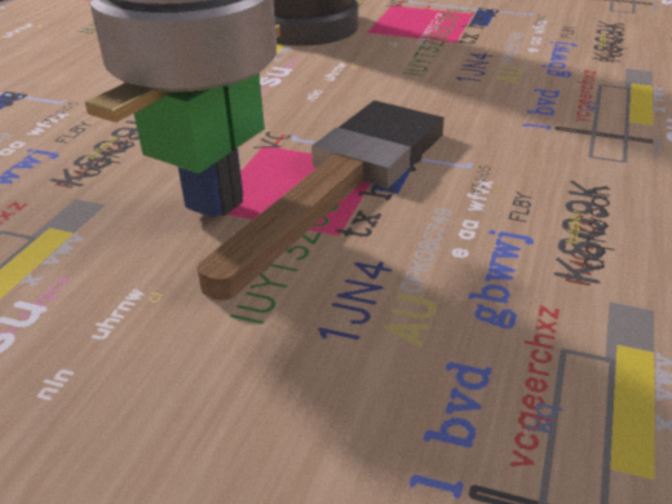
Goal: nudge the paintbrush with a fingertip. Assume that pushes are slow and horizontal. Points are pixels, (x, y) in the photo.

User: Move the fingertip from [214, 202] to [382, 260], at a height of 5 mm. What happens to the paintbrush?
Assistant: It slides, and turns counterclockwise by about 40° (seen from above).
